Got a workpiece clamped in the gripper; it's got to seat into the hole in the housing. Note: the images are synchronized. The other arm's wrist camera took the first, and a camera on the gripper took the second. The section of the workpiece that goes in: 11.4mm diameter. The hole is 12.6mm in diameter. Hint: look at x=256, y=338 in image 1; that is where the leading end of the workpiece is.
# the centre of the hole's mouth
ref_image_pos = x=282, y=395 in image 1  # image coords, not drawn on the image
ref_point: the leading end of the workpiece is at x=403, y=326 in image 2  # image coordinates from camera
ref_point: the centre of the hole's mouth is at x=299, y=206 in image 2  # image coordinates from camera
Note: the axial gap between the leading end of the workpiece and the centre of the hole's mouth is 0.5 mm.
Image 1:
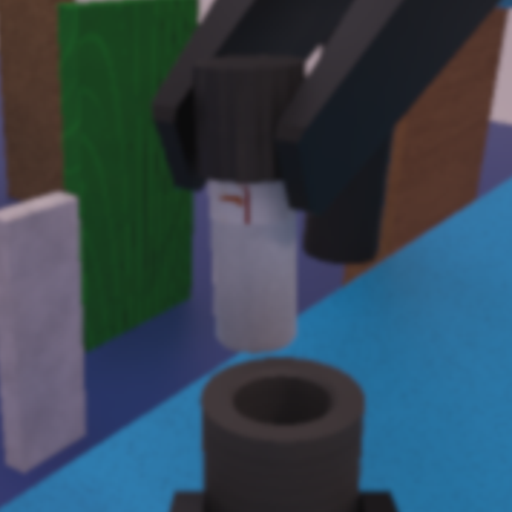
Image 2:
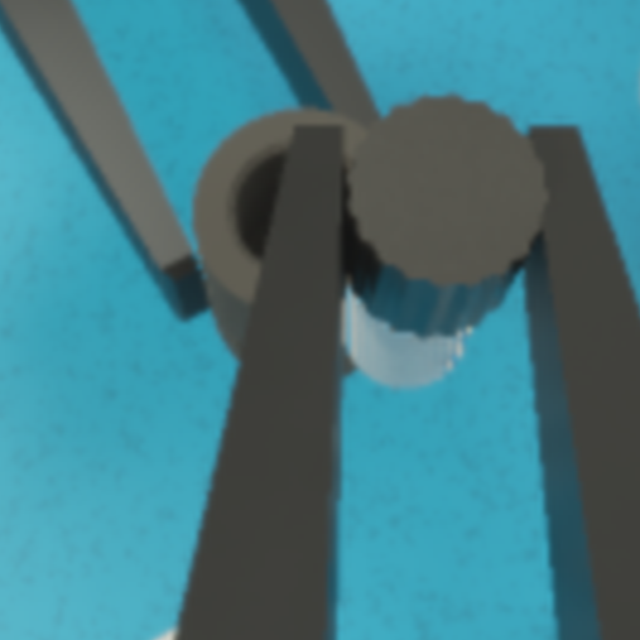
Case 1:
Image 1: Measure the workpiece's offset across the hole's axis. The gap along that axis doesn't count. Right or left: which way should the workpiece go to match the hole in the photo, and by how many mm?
Right, 4 mm

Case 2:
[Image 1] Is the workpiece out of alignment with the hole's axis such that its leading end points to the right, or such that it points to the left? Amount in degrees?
1.5° right

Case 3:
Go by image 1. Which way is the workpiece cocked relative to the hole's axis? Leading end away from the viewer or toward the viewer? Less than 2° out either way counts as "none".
toward

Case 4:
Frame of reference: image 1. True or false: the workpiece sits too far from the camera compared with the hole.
True

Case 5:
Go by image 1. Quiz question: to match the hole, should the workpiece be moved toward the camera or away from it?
Toward it
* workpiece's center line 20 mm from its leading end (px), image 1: x=253, y=199
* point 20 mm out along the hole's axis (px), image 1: x=285, y=246
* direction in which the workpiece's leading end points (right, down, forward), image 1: [0.03, 0.92, 0.40]
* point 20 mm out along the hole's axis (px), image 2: x=293, y=119
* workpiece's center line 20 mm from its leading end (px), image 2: x=424, y=261
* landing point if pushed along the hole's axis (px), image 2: x=403, y=328
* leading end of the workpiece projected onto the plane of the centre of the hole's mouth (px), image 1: x=256, y=341

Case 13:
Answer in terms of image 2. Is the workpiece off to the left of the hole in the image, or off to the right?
It's off to the right.

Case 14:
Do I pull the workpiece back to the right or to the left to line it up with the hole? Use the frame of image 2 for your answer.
left
